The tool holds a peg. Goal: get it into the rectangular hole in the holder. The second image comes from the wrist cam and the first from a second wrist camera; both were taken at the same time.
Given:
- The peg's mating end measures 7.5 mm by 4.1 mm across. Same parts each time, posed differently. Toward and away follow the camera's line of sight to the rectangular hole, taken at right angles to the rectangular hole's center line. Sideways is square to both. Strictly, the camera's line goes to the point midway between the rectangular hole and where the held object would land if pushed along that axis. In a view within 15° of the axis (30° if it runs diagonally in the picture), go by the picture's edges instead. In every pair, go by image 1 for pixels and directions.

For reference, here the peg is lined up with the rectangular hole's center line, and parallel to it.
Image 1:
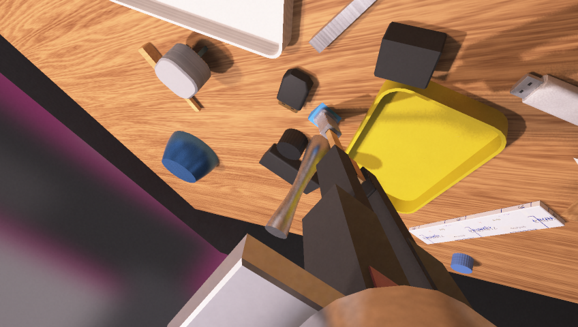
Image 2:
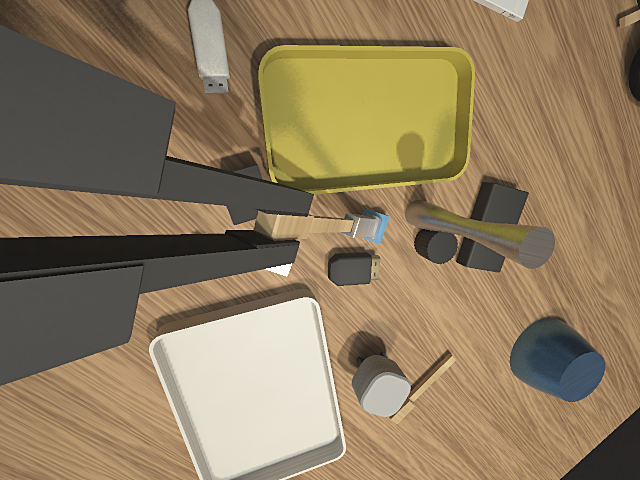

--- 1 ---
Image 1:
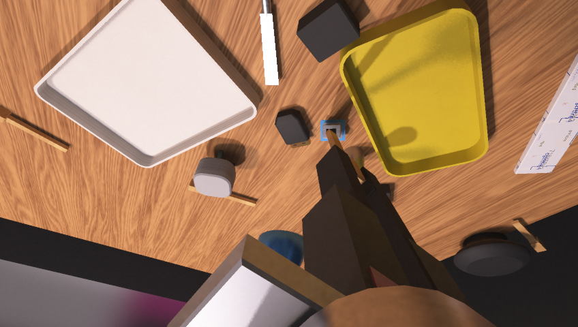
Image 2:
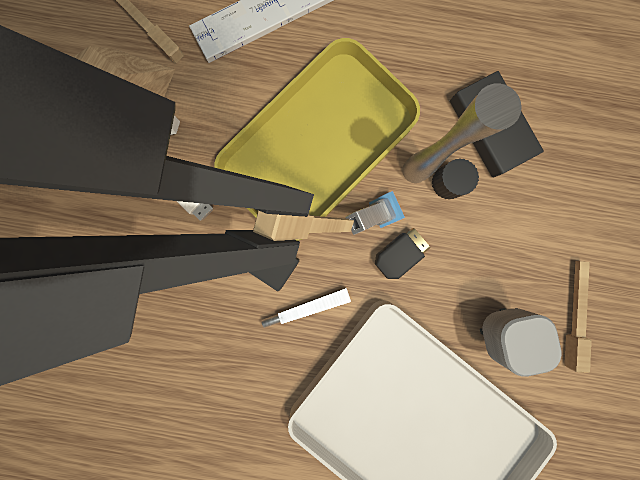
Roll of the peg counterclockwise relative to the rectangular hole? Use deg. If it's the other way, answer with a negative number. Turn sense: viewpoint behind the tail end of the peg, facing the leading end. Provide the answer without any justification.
-41
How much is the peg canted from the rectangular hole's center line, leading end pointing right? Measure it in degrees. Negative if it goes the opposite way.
-8
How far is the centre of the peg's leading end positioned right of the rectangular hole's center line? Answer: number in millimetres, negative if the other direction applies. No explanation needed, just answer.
0.1
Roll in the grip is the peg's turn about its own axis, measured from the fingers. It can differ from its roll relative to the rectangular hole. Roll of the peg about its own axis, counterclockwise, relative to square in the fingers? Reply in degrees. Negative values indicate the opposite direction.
0
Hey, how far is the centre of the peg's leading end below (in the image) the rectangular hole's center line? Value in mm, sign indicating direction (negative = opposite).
1.5
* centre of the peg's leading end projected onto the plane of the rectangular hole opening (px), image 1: (331,133)
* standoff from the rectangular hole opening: 8.8 mm

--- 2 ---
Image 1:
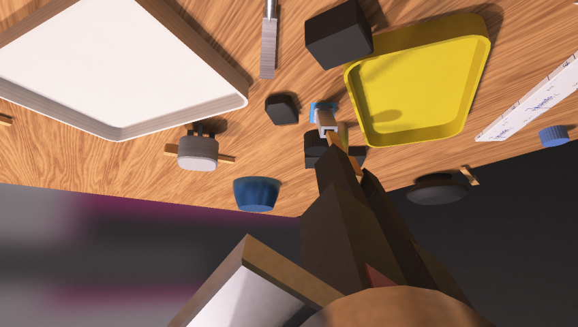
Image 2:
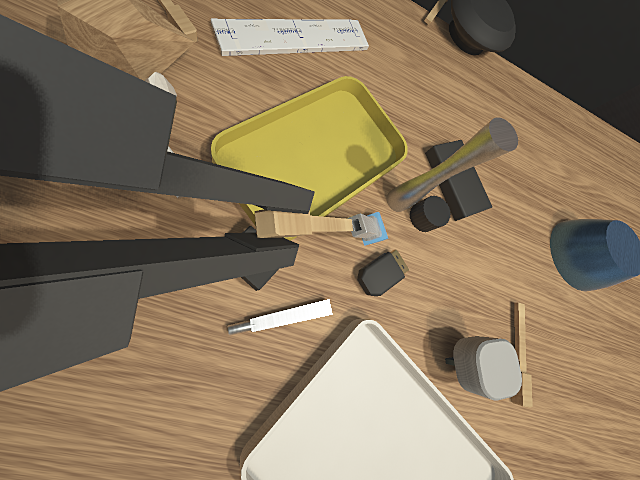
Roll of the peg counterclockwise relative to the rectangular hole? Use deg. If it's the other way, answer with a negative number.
-12
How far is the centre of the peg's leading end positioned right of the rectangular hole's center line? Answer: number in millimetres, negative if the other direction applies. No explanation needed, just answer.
0.9
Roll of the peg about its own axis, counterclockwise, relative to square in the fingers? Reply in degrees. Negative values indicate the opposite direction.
26
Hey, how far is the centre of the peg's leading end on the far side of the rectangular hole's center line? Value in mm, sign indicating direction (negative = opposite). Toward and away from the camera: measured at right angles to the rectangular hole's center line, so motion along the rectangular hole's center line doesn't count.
-2.3
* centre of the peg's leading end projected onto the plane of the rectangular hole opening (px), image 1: (329,129)
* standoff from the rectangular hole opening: 9.2 mm

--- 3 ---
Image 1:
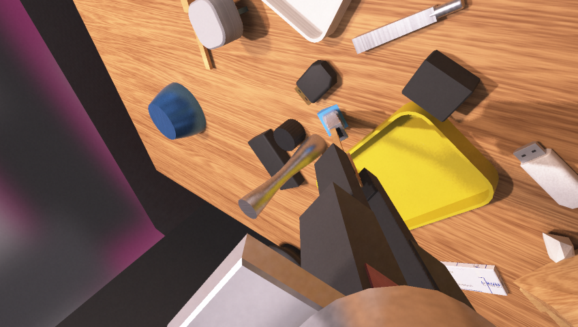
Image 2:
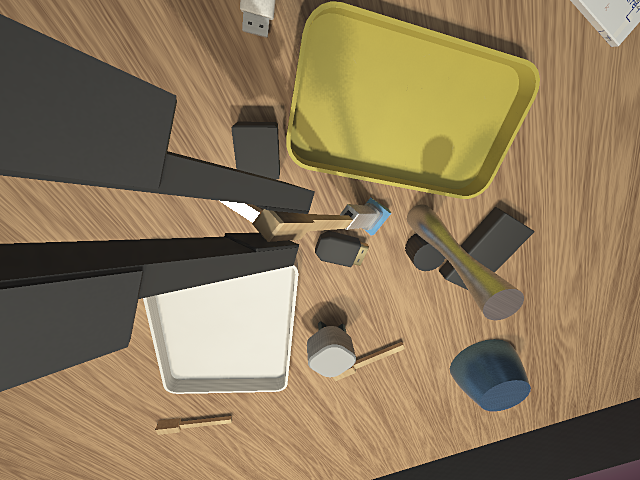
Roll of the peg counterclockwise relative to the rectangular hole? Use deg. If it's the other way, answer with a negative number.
-5
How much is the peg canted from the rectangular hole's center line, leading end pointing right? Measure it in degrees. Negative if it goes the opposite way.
0
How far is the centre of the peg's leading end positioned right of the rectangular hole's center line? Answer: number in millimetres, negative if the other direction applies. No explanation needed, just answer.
-3.5
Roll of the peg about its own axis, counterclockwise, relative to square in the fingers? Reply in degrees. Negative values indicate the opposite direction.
-26
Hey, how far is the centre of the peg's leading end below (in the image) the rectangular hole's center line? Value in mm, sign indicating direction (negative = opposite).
-0.3
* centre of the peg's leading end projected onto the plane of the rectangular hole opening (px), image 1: (334,132)
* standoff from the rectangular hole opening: 1.5 mm

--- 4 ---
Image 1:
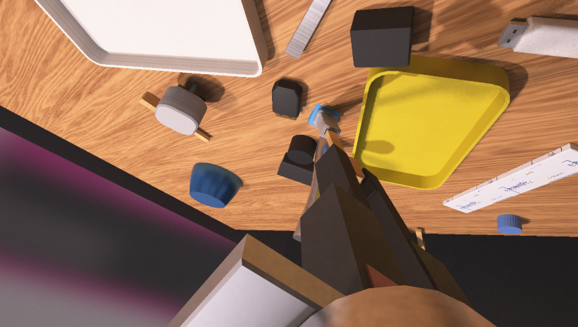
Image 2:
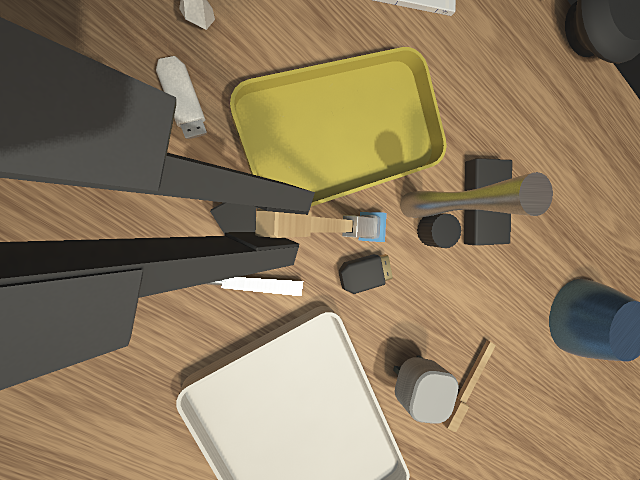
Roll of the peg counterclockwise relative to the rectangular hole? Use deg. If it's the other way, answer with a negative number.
0
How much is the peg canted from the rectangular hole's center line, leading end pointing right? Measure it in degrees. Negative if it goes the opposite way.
0
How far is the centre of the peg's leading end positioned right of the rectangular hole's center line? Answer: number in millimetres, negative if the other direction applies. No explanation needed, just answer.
0.1
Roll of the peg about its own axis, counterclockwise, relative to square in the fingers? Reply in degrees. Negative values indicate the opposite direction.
16
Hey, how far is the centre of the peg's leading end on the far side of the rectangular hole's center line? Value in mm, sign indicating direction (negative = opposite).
0.1
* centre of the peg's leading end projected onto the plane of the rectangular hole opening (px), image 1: (330,133)
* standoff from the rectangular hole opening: 0.6 mm

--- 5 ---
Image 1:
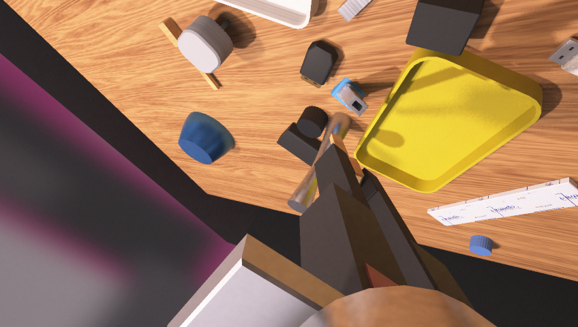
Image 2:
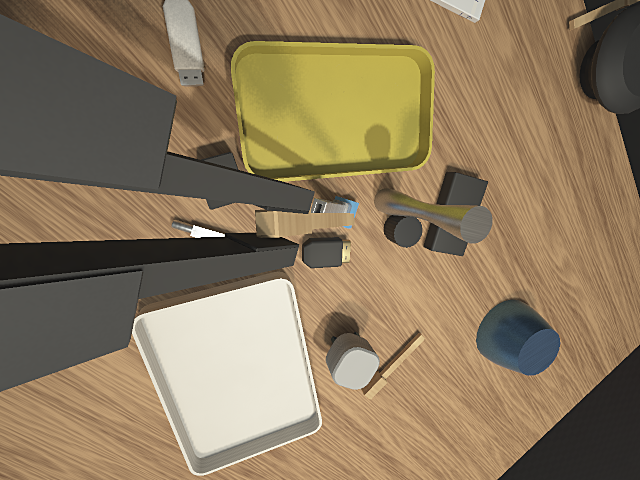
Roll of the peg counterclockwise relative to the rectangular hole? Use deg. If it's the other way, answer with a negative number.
21
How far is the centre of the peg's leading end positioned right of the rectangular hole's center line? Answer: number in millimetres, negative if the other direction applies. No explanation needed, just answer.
-24.9
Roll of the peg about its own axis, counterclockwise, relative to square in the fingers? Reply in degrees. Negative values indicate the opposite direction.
21
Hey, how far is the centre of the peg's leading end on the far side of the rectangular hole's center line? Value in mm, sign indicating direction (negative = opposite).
11.6
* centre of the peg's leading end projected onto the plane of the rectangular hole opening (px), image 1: (334,134)
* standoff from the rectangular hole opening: 5.7 mm
